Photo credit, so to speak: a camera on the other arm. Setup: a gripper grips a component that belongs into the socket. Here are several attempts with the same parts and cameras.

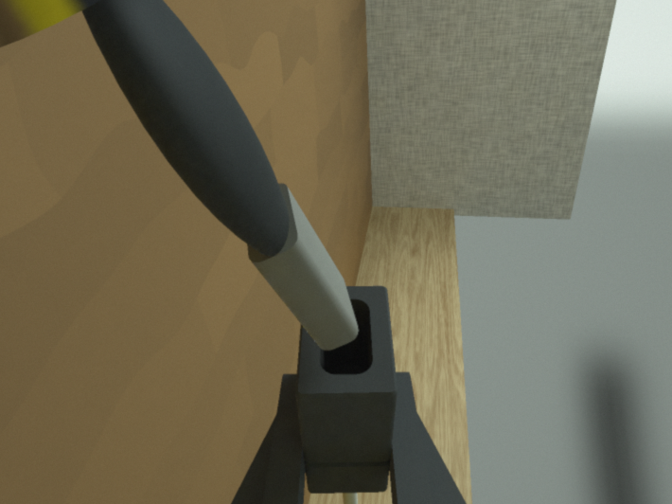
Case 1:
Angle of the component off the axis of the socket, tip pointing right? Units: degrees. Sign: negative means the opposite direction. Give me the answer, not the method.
20
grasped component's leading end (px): [332, 312]
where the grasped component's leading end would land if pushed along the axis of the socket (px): [333, 328]
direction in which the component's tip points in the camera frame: [0.33, 0.67, 0.66]

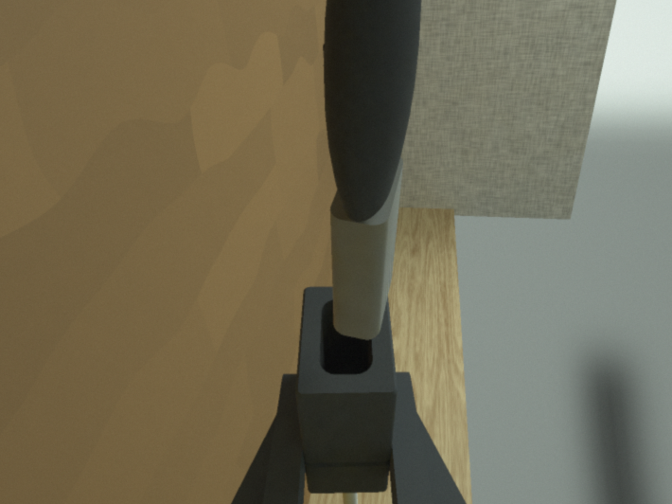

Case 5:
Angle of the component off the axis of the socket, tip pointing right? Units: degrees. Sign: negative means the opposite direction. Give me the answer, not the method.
0
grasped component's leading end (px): [364, 301]
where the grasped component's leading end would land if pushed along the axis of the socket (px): [363, 340]
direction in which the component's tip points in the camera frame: [-0.01, 0.74, 0.68]

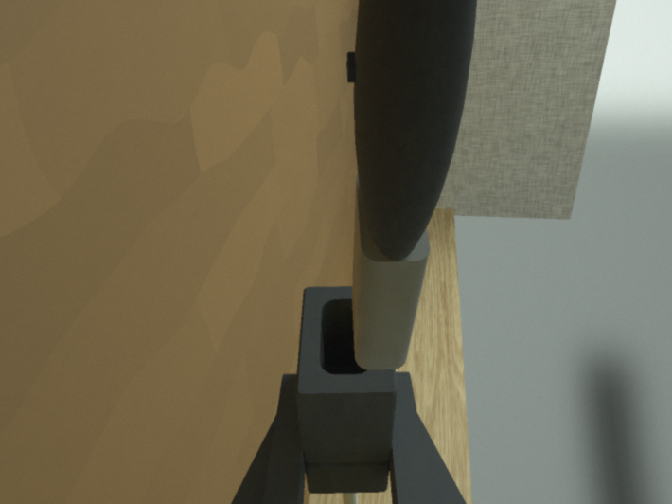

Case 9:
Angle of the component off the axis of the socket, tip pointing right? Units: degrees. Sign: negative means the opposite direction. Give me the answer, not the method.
-1
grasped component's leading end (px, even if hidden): [377, 325]
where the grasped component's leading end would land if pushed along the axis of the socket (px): [375, 374]
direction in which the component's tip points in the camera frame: [-0.02, 0.70, 0.72]

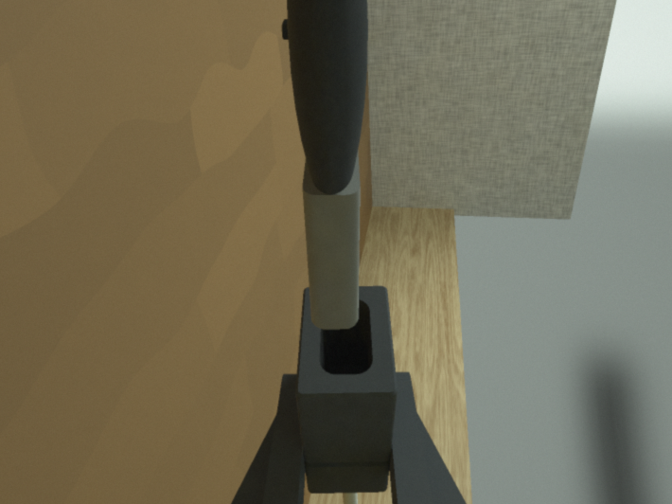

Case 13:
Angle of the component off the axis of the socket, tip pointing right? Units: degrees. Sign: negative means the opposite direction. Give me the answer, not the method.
0
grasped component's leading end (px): [335, 295]
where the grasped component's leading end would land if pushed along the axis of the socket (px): [336, 336]
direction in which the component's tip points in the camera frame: [0.00, 0.82, 0.58]
